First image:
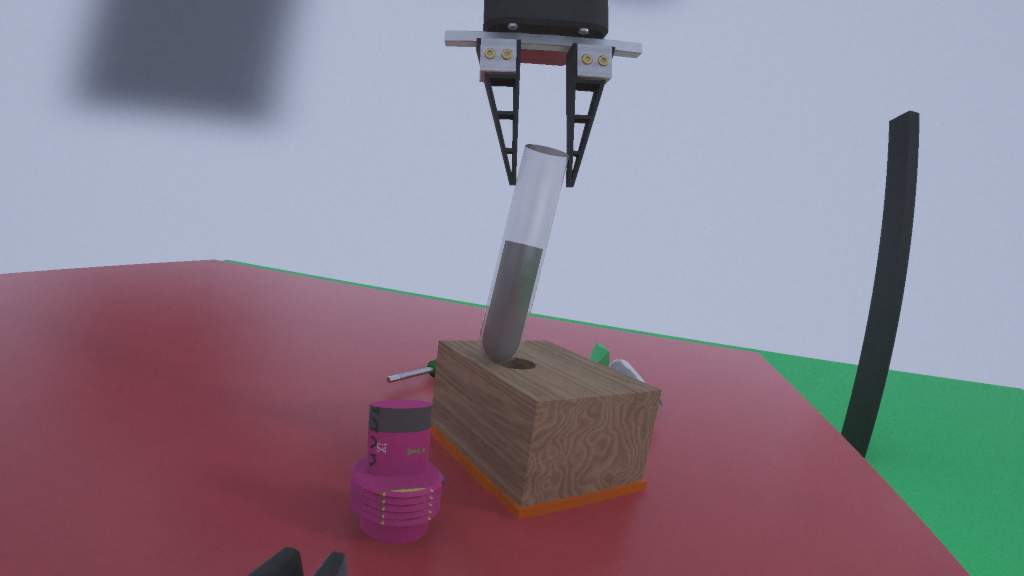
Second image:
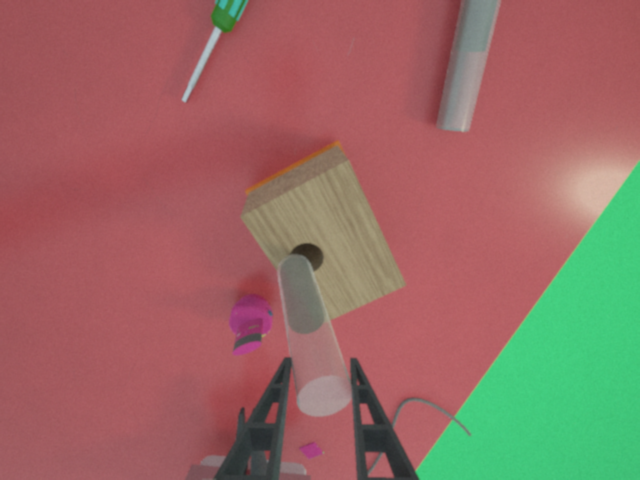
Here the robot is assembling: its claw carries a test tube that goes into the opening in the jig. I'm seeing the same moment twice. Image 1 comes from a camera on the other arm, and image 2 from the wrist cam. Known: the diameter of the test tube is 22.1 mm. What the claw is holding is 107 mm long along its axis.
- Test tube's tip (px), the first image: [495, 361]
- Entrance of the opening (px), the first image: [513, 362]
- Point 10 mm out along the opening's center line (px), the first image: [516, 343]
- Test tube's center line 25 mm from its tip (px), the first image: [507, 313]
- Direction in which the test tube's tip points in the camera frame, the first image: [-0.23, 0.97, 0.10]
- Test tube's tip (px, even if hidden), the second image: [292, 263]
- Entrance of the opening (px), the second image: [306, 258]
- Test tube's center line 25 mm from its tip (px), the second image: [297, 283]
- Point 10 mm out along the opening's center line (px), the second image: [307, 266]
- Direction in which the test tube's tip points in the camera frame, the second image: [-0.20, -0.45, 0.87]
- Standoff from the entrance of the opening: 0.4 mm
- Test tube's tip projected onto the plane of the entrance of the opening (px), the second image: [292, 263]
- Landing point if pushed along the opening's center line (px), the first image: [495, 362]
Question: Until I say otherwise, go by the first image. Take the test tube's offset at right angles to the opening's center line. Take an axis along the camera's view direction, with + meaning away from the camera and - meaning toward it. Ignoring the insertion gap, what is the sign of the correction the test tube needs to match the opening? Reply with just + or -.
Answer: +
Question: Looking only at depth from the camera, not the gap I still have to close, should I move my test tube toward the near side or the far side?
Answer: Toward the far side.
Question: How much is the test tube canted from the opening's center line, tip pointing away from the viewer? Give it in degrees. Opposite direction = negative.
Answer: -0.8
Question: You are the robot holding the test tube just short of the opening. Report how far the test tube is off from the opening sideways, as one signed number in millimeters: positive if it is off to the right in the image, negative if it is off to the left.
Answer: -8.9 mm
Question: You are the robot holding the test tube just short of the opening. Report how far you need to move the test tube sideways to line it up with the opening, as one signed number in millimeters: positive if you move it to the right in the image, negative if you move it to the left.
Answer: +8.9 mm
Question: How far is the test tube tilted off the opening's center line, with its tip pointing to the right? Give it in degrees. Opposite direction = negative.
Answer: -6.1
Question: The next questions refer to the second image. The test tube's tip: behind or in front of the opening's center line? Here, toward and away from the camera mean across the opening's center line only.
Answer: Behind
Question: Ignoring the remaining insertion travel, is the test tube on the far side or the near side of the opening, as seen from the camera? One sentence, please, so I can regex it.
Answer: It is on the far side.
